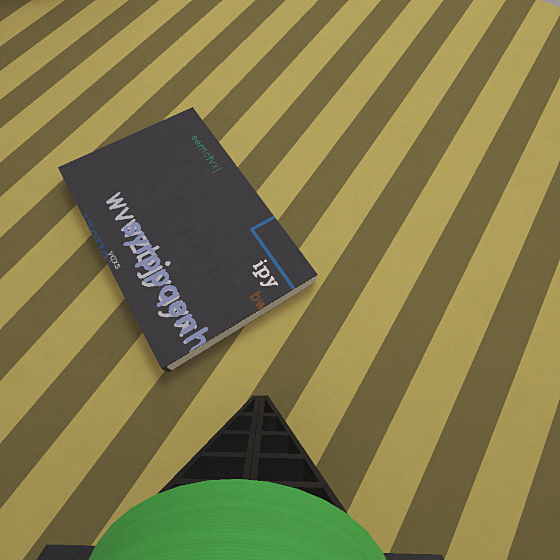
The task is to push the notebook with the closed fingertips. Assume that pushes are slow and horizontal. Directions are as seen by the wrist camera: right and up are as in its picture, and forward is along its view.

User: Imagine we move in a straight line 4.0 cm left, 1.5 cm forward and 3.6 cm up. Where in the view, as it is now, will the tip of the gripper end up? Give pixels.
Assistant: (178, 318)

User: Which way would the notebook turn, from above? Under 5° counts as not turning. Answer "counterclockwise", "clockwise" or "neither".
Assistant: clockwise

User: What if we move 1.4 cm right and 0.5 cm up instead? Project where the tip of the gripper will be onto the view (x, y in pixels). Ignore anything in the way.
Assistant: (292, 391)
